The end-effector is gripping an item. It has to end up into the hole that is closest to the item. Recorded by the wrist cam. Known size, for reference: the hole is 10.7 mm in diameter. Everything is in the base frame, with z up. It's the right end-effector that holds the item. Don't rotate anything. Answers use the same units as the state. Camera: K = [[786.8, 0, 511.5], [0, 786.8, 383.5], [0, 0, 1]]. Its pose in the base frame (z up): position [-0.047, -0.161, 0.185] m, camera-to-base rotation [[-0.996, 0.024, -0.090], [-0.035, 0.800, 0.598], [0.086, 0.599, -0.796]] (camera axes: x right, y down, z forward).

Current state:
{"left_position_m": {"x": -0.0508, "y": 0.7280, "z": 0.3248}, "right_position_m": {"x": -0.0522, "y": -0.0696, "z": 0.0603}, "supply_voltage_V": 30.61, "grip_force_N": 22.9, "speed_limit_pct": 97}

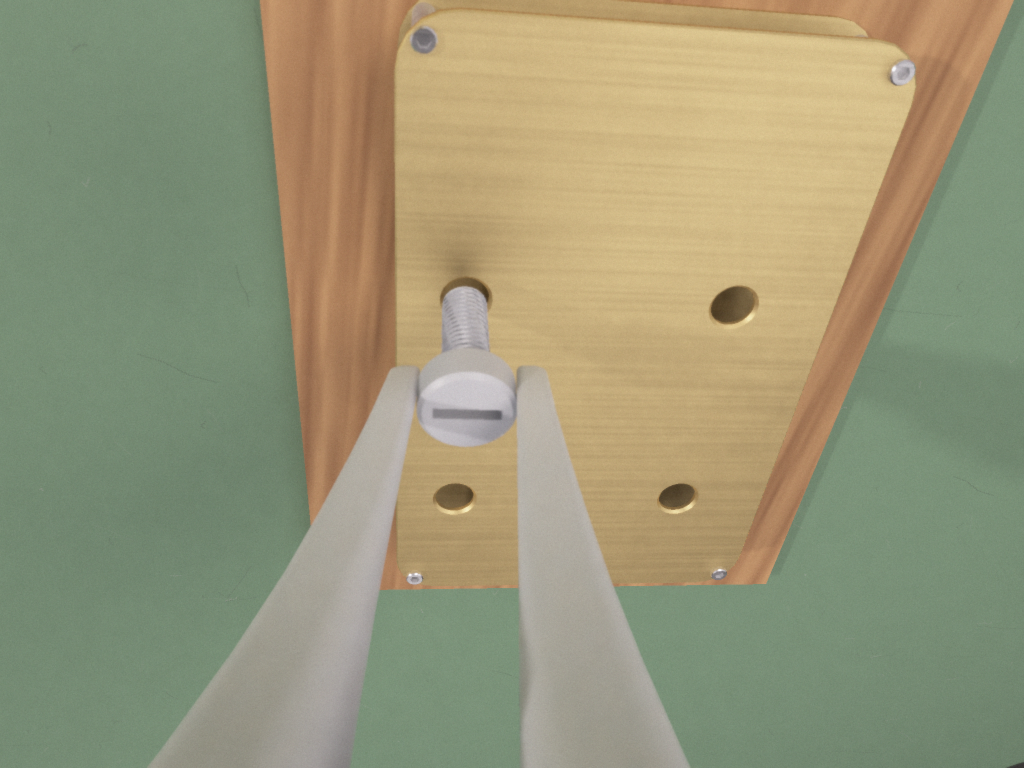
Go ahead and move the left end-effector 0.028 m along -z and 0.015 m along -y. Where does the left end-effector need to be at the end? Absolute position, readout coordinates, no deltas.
{"x": -0.0508, "y": 0.7130, "z": 0.2968}
